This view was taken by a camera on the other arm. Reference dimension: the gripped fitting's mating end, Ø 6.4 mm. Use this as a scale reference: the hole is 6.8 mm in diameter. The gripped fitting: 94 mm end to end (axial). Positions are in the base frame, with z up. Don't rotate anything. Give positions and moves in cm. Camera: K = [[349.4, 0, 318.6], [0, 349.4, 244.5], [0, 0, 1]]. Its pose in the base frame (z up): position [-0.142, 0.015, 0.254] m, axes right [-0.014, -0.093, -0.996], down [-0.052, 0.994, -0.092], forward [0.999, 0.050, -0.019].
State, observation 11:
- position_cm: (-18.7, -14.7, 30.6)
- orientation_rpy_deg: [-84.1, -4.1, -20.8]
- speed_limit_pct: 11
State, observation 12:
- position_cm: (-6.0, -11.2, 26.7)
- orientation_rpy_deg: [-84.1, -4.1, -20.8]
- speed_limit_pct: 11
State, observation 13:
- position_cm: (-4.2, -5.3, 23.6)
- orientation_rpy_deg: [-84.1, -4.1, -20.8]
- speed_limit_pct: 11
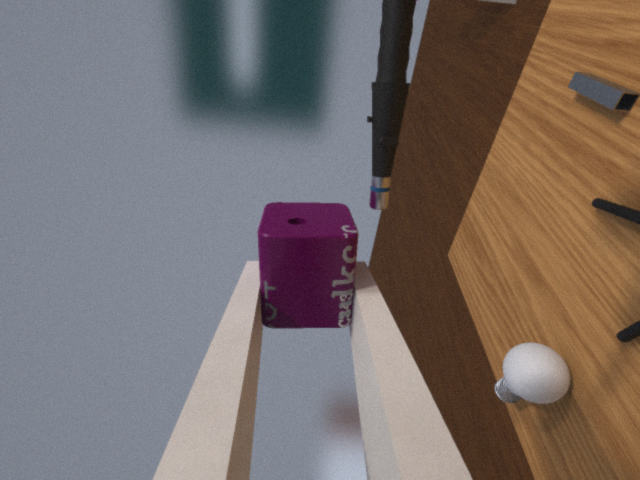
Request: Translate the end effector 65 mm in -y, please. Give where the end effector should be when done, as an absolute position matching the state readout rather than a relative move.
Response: (-4.2, -11.8, 23.6)
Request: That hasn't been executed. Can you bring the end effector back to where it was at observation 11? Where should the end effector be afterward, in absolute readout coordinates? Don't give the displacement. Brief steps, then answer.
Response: Now at (-4.2, -5.3, 23.6)
Move by (-14.5, -9.4, 7.0)
x: -4.2 - 14.5 = -18.7
y: -5.3 - 9.4 = -14.7
z: 23.6 + 7.0 = 30.6
Answer: (-18.7, -14.7, 30.6)
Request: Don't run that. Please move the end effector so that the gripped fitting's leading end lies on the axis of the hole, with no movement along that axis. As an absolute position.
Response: (-4.3, -5.1, 26.4)
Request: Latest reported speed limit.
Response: 11%
